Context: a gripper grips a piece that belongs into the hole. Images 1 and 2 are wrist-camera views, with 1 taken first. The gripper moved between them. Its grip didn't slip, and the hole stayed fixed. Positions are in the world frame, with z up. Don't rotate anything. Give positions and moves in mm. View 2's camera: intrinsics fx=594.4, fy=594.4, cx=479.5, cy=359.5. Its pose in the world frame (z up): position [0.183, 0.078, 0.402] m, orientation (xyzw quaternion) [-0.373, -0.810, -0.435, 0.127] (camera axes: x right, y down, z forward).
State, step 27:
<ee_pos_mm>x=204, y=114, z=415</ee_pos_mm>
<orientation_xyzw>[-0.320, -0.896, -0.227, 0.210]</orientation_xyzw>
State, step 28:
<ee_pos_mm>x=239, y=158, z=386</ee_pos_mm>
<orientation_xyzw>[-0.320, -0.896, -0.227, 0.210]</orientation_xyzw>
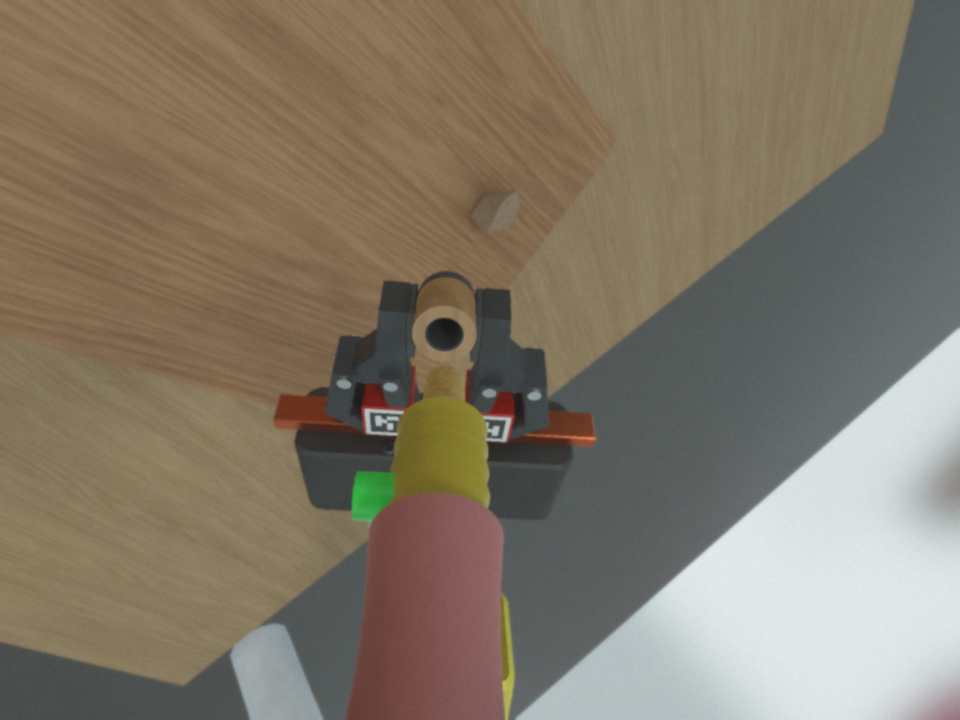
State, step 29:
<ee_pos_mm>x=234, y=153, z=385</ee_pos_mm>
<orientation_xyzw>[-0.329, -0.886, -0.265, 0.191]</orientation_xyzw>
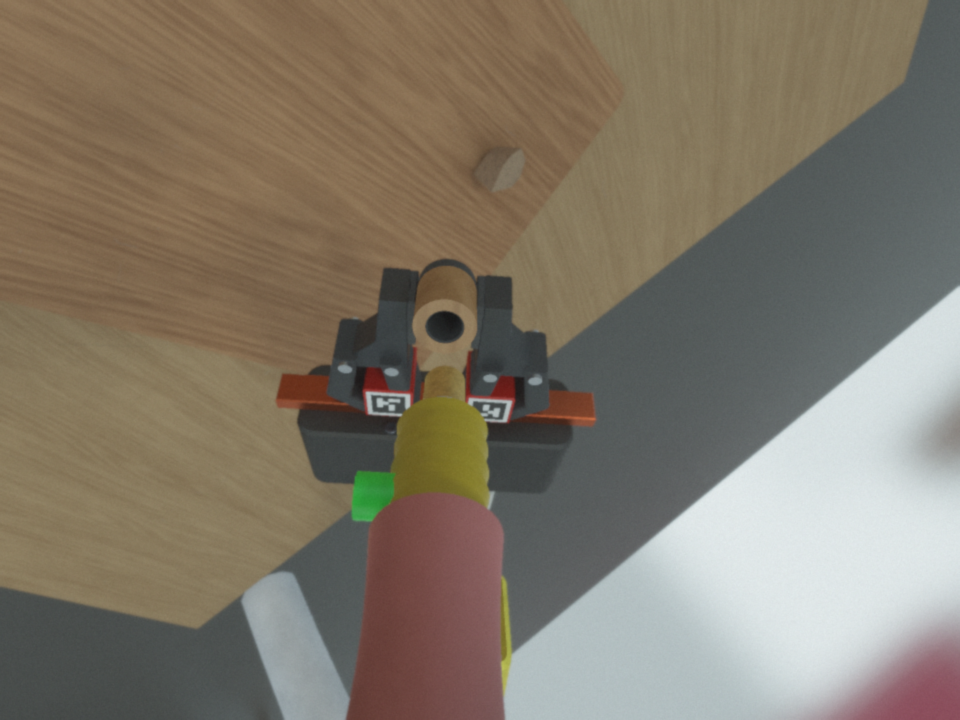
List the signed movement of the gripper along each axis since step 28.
x=-5, y=-5, z=-1
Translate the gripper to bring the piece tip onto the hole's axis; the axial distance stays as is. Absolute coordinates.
x=236, y=154, z=385
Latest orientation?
[-0.329, -0.886, -0.265, 0.191]
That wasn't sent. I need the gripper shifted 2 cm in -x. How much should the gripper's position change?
x=-20, y=0, z=0
